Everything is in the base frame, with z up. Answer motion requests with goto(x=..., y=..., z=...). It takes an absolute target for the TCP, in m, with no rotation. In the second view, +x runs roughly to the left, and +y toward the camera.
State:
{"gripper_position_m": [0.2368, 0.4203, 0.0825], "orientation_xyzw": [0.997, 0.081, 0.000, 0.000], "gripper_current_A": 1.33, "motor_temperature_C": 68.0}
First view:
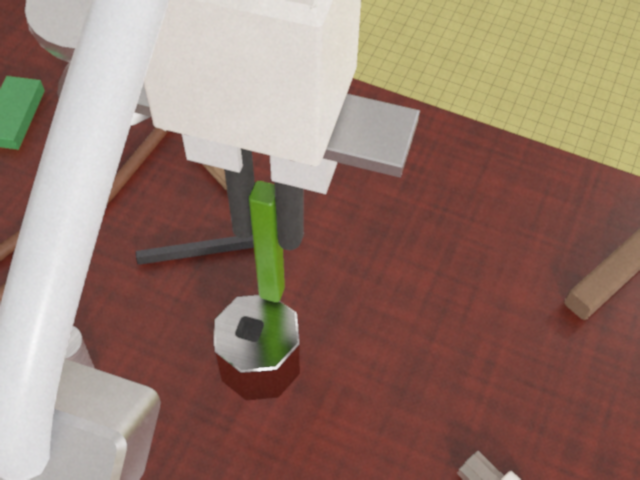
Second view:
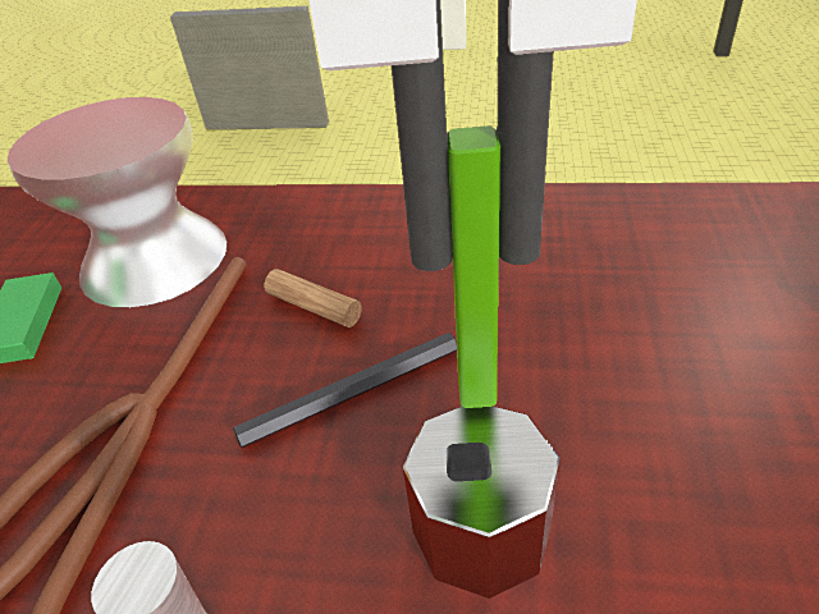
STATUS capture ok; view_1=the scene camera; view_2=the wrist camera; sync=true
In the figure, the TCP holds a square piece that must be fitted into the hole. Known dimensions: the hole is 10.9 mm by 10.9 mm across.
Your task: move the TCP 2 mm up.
goto(x=0.2368, y=0.4203, z=0.0845)
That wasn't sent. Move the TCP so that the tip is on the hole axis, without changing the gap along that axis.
goto(x=0.2377, y=0.4395, z=0.0825)
